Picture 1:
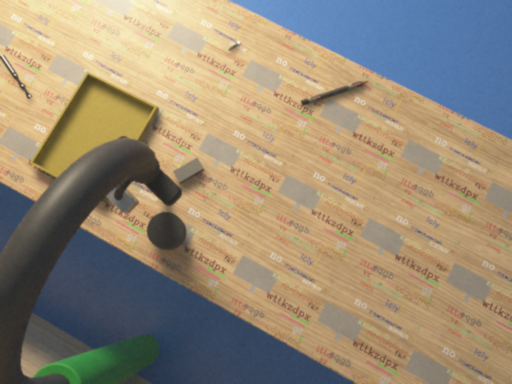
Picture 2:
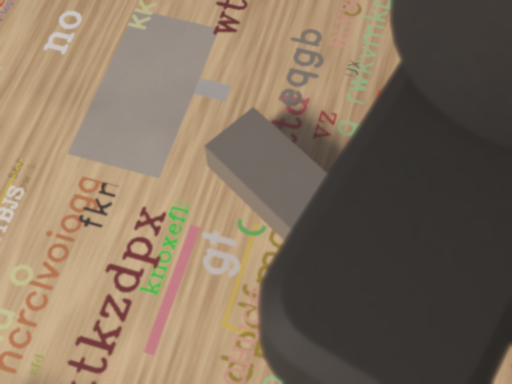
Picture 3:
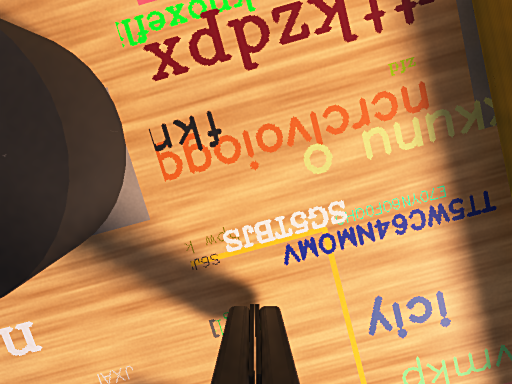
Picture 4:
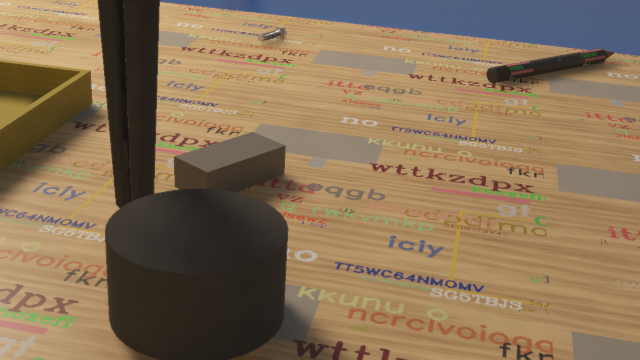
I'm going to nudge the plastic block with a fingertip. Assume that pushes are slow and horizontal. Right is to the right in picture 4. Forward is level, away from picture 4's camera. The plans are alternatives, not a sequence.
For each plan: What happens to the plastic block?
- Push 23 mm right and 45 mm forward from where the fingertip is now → It slides, and turns clockwise by about 15° (seen from above).
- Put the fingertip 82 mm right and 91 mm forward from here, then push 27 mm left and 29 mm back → It slides along with almost no turn.
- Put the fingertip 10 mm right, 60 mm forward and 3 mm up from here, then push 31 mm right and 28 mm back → It slides, and turns counterclockwise by about 50° (seen from above).
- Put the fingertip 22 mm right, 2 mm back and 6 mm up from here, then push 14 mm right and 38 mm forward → It slides along with almost no turn.
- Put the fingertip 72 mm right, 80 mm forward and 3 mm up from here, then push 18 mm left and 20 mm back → It slides along with almost no turn.
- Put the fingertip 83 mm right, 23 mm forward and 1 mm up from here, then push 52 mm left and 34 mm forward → It slides, and turns counterclockwise by about 55° (seen from above).
